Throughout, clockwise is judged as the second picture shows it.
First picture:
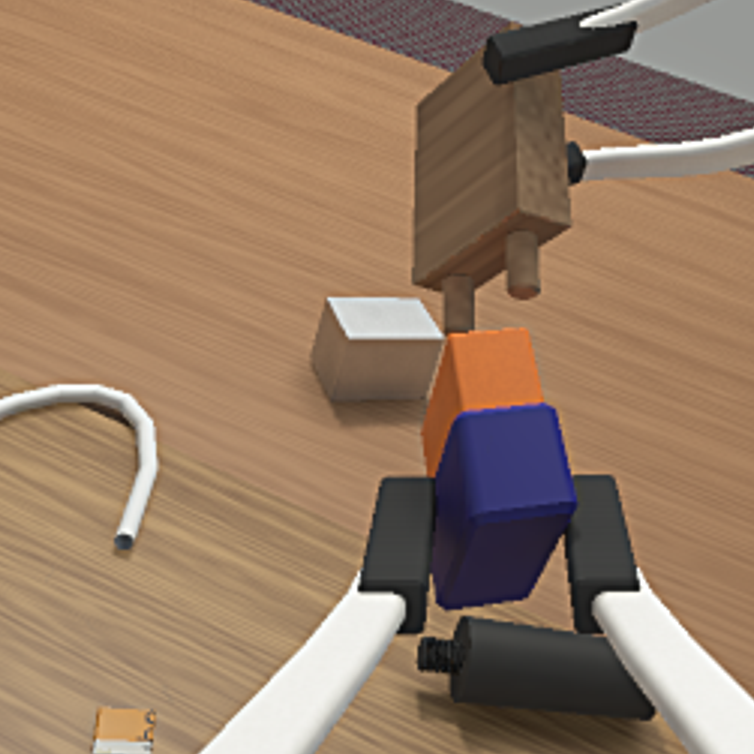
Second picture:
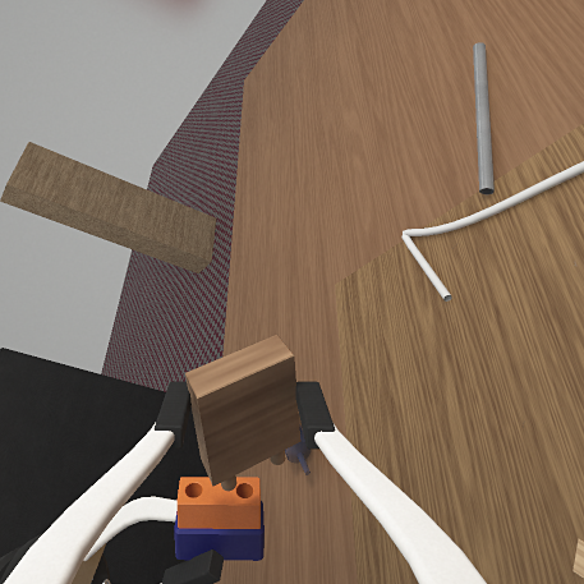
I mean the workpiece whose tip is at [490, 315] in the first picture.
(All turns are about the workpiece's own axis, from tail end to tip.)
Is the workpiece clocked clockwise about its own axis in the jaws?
No
